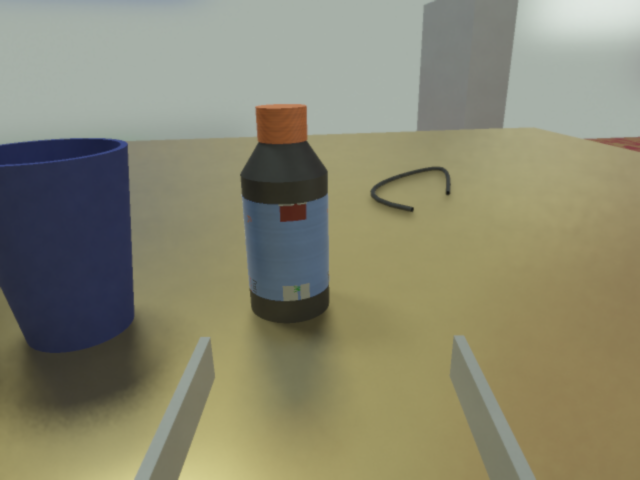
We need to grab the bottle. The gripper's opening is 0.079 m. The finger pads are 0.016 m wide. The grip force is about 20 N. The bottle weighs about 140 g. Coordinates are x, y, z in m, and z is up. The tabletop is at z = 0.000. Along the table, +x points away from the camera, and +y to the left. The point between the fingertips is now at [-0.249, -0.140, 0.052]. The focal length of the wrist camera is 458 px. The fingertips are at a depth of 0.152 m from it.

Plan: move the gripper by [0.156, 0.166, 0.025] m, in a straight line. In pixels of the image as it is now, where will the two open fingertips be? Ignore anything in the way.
[1, 181] and [124, 179]

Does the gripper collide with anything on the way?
Yes
